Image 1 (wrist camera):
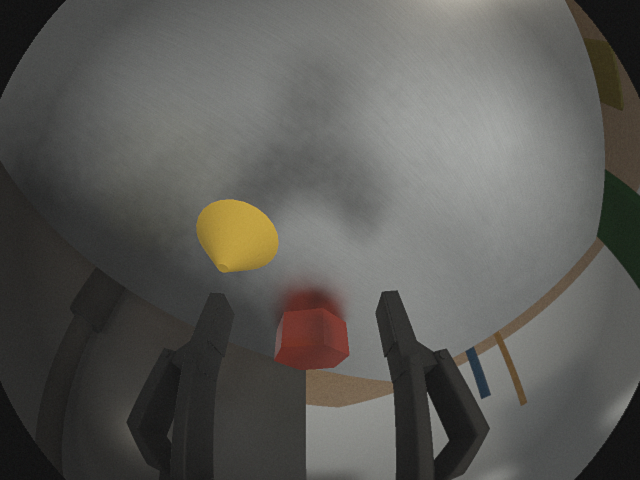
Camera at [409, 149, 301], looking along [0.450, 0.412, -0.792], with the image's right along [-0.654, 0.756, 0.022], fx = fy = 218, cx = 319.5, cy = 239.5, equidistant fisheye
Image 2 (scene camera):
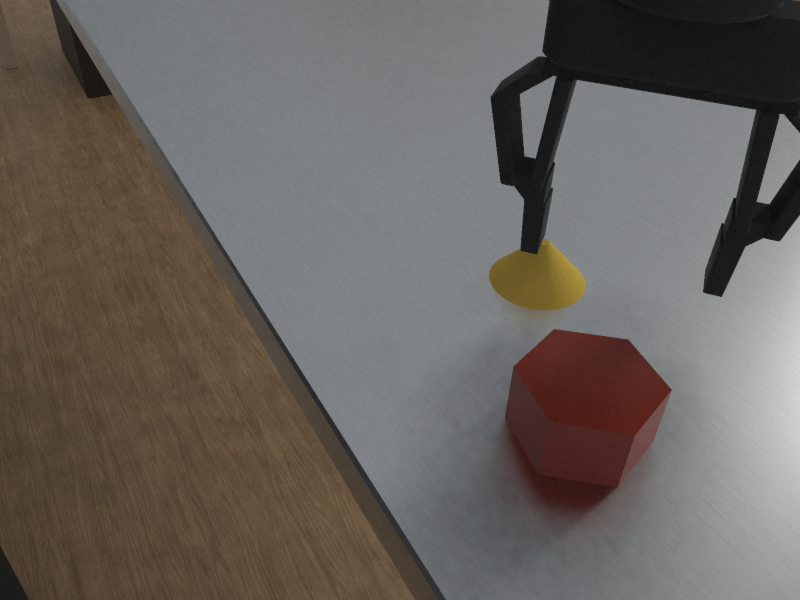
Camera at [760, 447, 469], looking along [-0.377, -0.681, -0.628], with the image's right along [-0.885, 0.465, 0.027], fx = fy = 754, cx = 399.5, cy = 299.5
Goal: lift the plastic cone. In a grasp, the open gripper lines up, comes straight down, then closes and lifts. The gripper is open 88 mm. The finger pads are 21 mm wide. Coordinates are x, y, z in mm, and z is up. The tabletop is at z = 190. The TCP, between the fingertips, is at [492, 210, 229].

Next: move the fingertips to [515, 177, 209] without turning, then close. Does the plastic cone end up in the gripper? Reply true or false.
false

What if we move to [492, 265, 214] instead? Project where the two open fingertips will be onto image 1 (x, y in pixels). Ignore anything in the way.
[302, 317] and [414, 309]

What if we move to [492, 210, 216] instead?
[234, 288] and [374, 286]

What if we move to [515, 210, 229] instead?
[217, 317] and [350, 319]

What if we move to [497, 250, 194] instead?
[284, 291] and [394, 287]

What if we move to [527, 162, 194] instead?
[173, 257] and [280, 256]

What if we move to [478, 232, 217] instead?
[274, 293] and [410, 287]

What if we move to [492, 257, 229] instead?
[292, 331] and [415, 323]
